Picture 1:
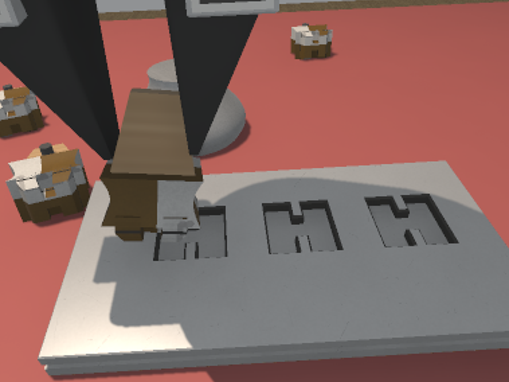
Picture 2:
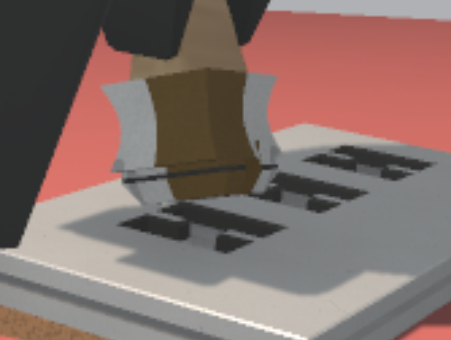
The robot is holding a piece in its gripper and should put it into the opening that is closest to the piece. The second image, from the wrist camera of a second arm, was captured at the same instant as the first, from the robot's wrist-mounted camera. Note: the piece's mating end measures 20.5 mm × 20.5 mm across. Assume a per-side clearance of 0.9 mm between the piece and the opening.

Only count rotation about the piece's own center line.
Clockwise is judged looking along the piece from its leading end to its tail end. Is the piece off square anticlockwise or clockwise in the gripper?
Clockwise
